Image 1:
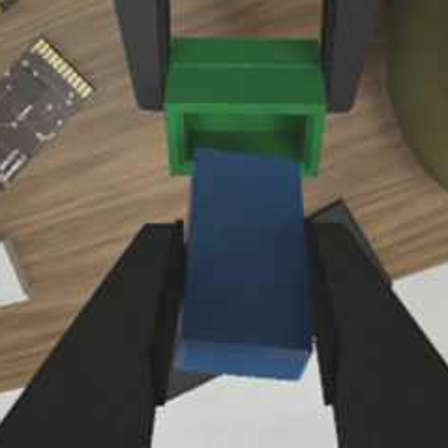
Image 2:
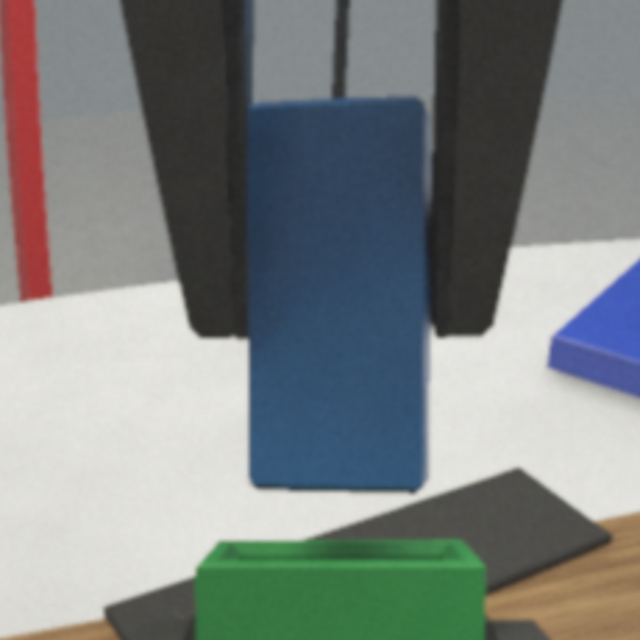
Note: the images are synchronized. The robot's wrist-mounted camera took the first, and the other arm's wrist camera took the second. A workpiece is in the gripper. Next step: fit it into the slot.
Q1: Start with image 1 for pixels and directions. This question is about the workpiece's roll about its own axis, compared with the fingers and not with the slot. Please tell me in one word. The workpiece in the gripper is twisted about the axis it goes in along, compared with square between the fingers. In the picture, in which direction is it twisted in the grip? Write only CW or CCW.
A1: CW

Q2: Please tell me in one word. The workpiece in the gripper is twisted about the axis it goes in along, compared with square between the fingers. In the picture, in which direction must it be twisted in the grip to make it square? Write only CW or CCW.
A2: CCW
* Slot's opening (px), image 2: [340, 551]
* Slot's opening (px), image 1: [244, 143]
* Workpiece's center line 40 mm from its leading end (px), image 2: [340, 144]
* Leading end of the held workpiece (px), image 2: [340, 489]
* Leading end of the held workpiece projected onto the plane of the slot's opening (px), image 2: [340, 551]
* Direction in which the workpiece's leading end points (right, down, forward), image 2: [0.00, 0.99, 0.15]
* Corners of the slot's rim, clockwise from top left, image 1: [182, 118], [307, 119], [303, 167], [185, 165]

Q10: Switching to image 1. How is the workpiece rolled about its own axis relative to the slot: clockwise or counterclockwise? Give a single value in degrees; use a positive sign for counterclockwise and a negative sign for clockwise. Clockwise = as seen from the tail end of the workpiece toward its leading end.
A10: -9.5

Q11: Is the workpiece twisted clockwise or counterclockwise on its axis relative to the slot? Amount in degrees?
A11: Clockwise, 9.5°
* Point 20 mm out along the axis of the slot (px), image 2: [340, 379]
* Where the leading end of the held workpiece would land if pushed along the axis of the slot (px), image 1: [244, 142]
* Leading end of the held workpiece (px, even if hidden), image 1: [244, 167]

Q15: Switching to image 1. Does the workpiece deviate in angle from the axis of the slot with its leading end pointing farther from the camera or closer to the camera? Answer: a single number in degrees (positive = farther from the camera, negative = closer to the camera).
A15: 3.0
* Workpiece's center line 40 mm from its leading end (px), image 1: [243, 339]
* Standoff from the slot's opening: 7.3 mm
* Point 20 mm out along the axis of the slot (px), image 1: [244, 218]

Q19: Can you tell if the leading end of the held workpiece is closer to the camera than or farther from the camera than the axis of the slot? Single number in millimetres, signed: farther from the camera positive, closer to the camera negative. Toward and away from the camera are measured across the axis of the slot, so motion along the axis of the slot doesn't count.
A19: -0.3
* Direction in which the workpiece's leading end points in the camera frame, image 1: [0.01, -0.65, 0.76]

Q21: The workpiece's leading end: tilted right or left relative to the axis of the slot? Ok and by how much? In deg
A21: 0.0°

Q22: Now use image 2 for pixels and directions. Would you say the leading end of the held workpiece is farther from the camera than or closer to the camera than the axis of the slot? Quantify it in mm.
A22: Closer, 0.3 mm
